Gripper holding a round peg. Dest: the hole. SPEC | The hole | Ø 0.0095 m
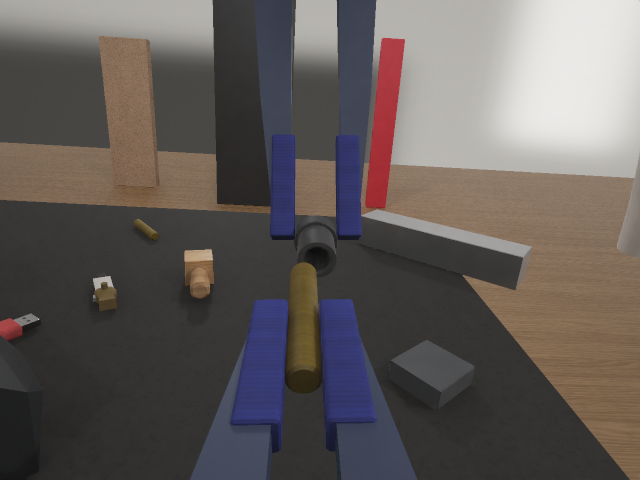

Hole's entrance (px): [316, 260]
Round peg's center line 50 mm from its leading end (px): [303, 371]
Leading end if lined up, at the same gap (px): [317, 272]
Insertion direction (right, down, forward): [-0.03, -0.40, 0.91]
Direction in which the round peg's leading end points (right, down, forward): [-0.04, -0.40, 0.92]
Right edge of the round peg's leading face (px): [313, 272]
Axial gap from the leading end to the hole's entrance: 9.2 mm
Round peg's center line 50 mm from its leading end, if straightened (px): [302, 372]
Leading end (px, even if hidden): [303, 272]
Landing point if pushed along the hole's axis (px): [303, 260]
